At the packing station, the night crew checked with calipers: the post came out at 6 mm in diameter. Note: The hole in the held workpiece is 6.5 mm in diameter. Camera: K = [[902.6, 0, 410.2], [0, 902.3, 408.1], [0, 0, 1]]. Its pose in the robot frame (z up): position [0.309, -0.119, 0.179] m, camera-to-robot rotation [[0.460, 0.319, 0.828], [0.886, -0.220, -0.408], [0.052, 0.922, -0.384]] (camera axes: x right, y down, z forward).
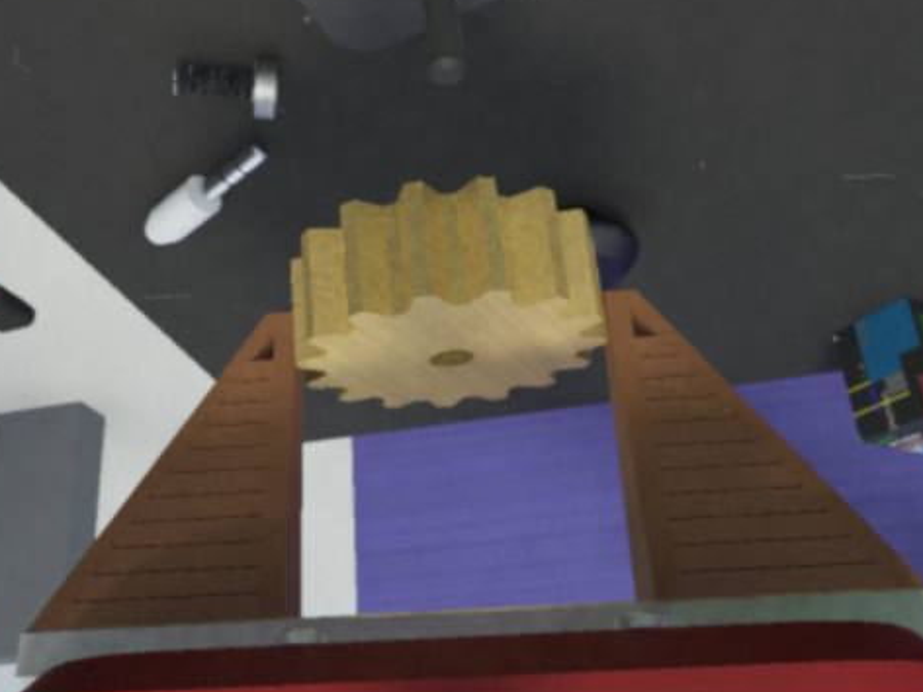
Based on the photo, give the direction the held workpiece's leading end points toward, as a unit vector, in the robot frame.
[-0.09, 0.01, -1.00]
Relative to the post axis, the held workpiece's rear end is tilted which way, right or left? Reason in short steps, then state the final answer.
Leading end at [441, 260]
10 mm back along its center line: [448, 323]
If it were straight, that would be at [446, 320]
The difference has a component of 1.9 px right
At about 7.04 px/mm, that's 1.9 / 7.04 = 0.3 mm
Its rear end leans asin(0.3 / 10) = 2° that way, so its leading end points left
=> right
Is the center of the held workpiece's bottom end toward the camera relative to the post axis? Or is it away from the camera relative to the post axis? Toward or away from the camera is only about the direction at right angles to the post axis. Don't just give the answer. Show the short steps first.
Leading end at [441, 260], post at [446, 76]
Gap along the axis ≈ 34.8 mm
Pushed straight on, it lands at [427, 74]
Its miss has a component of 4.3 px toward the camera
Scale that way ≈ 4.48 px/mm
Offset = 4.3 / 4.48 = 1.0 mm
=> toward
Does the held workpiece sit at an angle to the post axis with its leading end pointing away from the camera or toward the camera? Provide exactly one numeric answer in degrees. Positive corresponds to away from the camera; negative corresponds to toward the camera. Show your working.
If it were straight, the held workpiece would be seen about 58° from end-on
It's seen about 63° from end-on
Its rear end leans 63 - 58 = 5° away from the camera, so its leading end points toward the camera
=> -5
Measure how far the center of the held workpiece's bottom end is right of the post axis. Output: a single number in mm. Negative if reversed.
-3.1
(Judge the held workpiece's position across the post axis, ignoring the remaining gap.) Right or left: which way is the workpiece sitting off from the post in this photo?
left
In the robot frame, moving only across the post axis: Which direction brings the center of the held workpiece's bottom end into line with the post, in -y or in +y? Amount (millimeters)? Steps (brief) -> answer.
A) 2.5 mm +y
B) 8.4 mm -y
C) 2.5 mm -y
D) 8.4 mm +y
Move right ≈ 3.1 mm, along [0.38, 0.92, 0.00]
Move away from the camera ≈ 1.0 mm, along [0.92, -0.38, 0.00]
y: 3.1 × 0.92 + 1.0 × -0.38 = 2.5 mm
=> A
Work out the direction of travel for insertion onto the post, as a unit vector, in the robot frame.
[0.00, 0.00, -1.00]
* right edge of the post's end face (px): [458, 75]
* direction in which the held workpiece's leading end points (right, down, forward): [-0.09, -0.95, 0.31]
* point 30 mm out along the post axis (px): [460, 233]
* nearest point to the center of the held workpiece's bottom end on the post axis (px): [462, 261]
